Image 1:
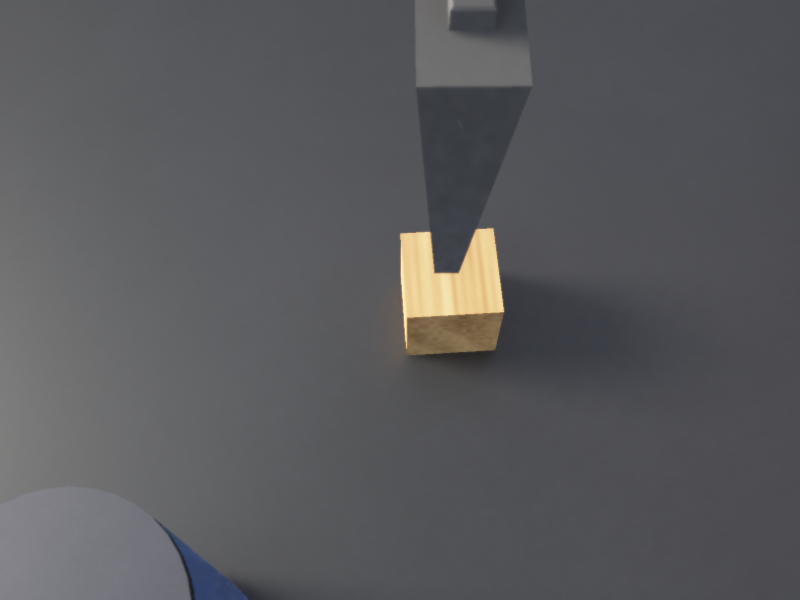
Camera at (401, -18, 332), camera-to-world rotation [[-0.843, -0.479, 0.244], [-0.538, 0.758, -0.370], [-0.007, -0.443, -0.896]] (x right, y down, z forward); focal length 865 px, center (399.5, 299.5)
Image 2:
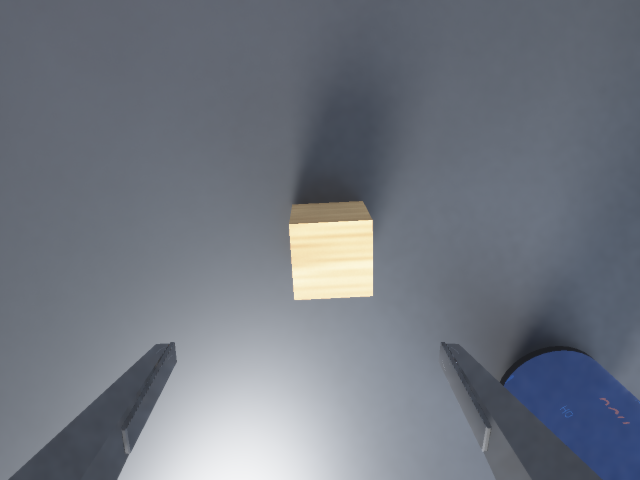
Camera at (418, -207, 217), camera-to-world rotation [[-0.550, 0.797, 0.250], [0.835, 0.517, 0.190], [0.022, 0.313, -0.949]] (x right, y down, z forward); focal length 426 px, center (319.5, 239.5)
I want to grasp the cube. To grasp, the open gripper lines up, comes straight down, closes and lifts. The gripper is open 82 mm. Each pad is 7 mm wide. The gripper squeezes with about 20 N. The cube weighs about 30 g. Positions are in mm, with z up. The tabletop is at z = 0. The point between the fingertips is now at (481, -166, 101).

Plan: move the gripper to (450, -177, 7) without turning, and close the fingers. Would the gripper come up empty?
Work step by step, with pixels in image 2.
Open fingertips: (243, 189) and (407, 190)
Their height above the table: 7 mm
Way in: clear.
Between the pads: nothing. They close 3 mm to the side of it.
Answer: Yes.
